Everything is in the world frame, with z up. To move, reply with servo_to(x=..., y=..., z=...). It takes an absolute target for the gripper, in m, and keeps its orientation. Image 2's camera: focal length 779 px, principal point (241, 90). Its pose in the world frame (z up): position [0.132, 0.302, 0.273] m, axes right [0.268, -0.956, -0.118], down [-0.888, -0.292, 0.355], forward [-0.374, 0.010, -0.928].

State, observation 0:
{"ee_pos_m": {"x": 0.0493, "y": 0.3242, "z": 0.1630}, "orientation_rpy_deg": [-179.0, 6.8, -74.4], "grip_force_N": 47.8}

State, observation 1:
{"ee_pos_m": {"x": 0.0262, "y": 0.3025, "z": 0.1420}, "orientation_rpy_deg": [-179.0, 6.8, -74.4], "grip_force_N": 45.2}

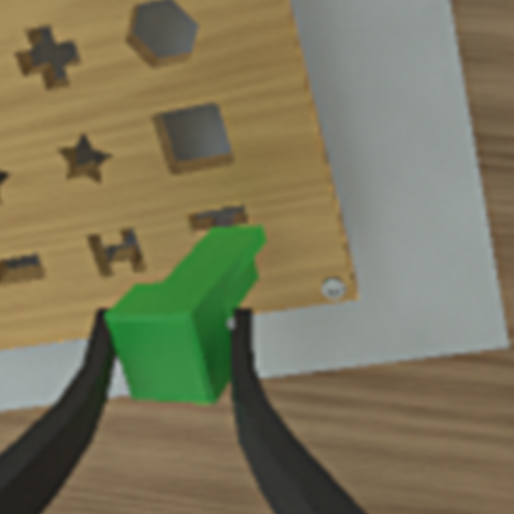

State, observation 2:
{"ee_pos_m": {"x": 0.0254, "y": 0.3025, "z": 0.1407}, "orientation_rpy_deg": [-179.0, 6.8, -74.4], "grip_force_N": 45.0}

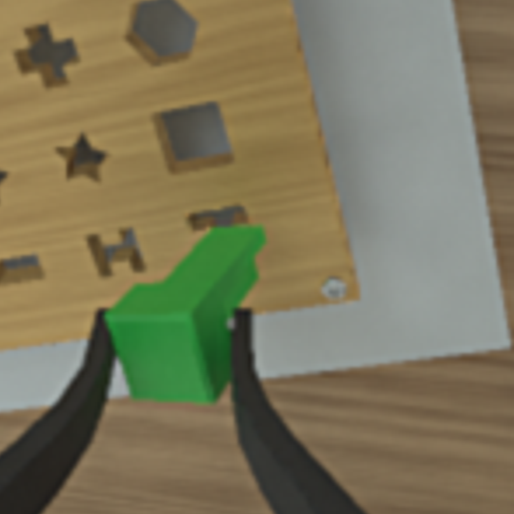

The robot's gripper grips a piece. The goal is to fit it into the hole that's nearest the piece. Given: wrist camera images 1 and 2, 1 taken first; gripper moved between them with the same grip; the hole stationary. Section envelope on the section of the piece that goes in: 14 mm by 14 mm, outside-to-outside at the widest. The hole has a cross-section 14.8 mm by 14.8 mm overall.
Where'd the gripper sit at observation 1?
{"x": 0.0262, "y": 0.3025, "z": 0.1420}

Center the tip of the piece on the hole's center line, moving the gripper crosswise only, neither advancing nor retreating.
servo_to(x=0.0232, y=0.3086, z=0.1407)
